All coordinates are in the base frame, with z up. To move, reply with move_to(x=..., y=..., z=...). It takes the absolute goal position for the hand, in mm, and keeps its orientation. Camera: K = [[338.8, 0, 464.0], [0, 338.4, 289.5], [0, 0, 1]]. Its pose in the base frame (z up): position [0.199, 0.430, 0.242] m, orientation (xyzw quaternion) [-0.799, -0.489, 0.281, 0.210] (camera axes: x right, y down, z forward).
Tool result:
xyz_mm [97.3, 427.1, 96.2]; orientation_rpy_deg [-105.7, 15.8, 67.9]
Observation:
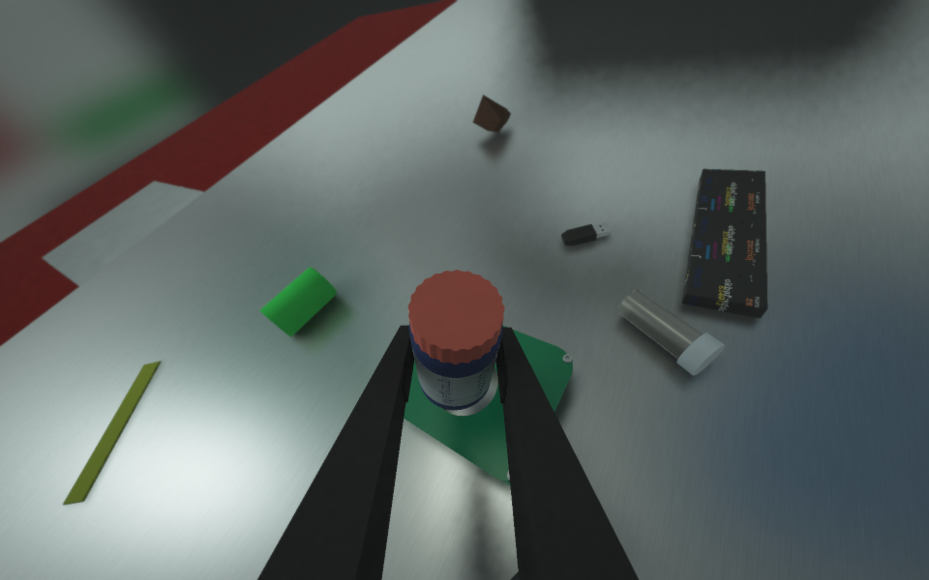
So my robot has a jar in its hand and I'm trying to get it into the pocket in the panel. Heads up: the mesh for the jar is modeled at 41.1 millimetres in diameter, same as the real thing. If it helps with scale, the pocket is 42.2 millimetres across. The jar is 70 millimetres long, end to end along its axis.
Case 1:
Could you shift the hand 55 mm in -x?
move_to(x=42.3, y=427.1, z=96.2)
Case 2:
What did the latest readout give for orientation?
[-105.7, 15.8, 67.9]
